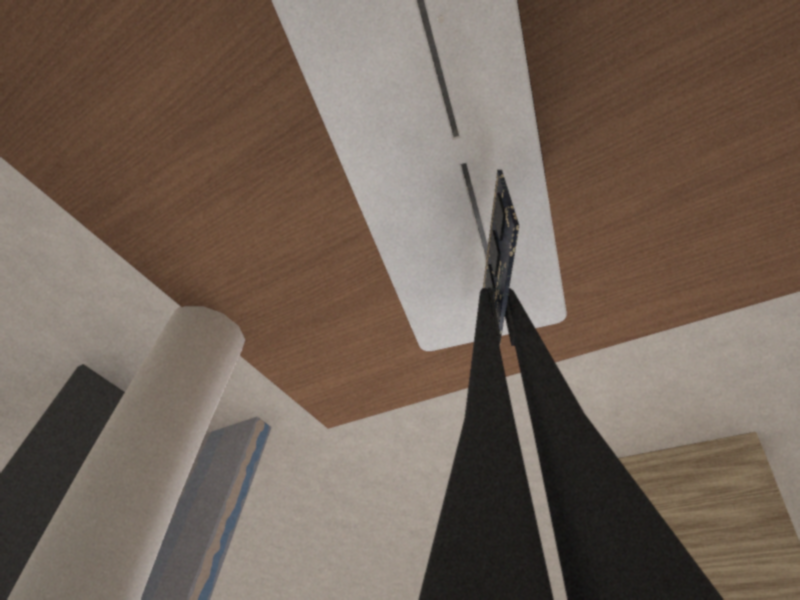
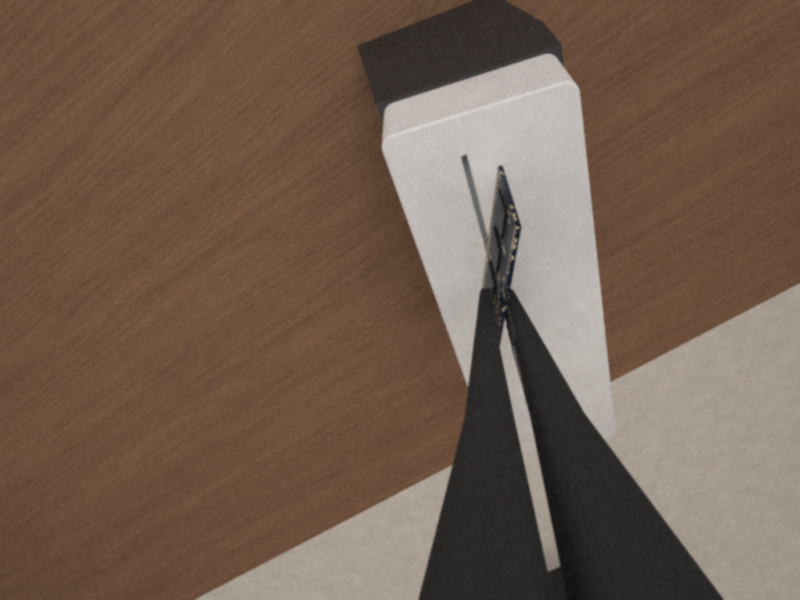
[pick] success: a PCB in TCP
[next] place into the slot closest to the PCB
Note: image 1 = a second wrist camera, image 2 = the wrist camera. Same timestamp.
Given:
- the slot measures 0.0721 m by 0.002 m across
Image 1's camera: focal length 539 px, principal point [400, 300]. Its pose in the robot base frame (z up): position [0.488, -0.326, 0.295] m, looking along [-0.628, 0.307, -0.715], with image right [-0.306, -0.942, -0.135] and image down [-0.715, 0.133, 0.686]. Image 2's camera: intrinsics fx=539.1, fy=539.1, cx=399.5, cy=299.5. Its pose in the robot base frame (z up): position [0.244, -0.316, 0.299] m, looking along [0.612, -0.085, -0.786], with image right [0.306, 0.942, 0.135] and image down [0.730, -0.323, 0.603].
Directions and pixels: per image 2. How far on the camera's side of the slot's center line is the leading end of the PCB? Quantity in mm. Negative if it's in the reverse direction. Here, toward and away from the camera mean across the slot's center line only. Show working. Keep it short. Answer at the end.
Image 2: leading end at [488, 253], slot at [485, 240]
Image 1: leading end at [488, 258], slot at [485, 246]
Let g be the gap along the axis, d the offset away from image 2's camera, and s the offset to the right in image 2
s ≈ -0.1 mm
In image 2 it looks 4.6 mm out along the axis: 0.57 g + 0.82 d = 4.6
In image 1 it looks 4.7 mm out along the axis: 0.6 g - 0.8 d = 4.7
Solving: g = 7.9 mm, d = 0.1 mm
So: -0.1
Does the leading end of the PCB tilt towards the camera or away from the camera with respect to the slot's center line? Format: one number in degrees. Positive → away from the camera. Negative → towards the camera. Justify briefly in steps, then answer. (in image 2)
If it were straight, the PCB would be seen about 36° from end-on
It's seen about 38° from end-on
Its tail end leans 38 - 36 = 2° away from the camera, so its leading end points towards the camera
So: -2
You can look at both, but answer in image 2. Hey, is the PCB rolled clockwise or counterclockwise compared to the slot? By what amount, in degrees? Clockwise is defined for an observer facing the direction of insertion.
Clockwise, 18°
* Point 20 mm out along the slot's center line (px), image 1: [492, 278]
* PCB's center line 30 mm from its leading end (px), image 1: [499, 310]
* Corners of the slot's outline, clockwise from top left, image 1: [461, 167], [467, 165], [504, 309], [499, 310]
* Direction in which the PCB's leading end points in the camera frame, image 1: [0.01, -0.63, 0.77]
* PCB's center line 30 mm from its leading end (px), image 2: [499, 308]
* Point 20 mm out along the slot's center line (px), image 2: [492, 272]
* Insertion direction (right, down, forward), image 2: [0.00, -0.64, 0.77]
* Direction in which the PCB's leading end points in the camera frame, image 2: [-0.01, -0.67, 0.74]
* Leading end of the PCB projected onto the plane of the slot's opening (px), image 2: [485, 241]
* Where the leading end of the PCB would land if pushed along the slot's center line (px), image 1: [485, 245]
